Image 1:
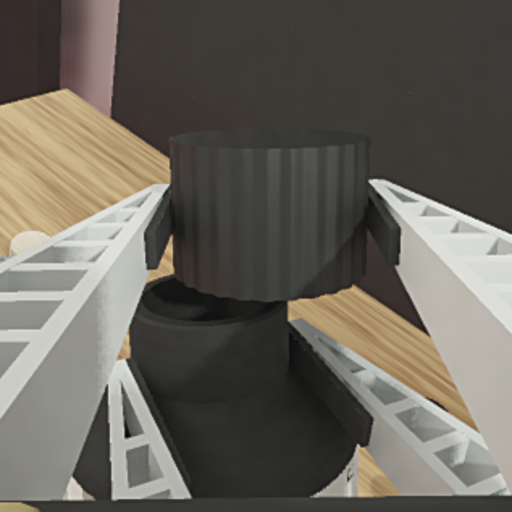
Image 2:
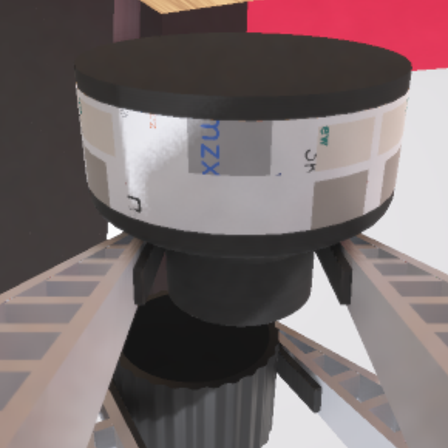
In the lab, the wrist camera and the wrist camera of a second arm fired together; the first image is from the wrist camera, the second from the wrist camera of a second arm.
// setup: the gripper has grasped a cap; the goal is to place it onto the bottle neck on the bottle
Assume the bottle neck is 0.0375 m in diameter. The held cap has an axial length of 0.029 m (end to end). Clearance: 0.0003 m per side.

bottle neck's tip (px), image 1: [207, 294]
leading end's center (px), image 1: [269, 267]
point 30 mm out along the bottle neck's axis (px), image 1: [202, 167]
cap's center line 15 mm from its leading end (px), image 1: [269, 201]
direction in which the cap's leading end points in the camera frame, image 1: [0.01, 0.98, 0.21]
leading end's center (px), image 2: [194, 331]
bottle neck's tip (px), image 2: [239, 286]
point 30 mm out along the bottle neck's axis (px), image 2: [237, 375]
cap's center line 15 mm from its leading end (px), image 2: [194, 377]
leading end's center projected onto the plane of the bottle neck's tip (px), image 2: [194, 306]
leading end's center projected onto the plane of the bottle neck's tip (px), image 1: [269, 299]

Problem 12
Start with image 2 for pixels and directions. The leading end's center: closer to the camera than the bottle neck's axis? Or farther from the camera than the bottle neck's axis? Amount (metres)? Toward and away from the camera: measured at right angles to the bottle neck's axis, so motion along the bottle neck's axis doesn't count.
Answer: 0.0093 m closer

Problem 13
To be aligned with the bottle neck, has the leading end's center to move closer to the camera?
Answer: no

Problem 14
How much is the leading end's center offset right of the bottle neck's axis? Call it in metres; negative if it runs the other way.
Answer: -0.0115

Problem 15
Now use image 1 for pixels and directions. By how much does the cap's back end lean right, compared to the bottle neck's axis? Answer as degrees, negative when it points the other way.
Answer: 1

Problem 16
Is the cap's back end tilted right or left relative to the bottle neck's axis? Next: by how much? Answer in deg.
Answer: 1 degree right
